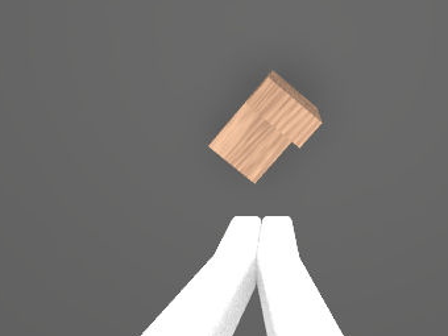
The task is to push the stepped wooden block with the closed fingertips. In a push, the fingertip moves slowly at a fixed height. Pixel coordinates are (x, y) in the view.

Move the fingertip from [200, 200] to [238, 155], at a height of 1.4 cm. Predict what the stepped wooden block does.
It slides along with almost no turn.
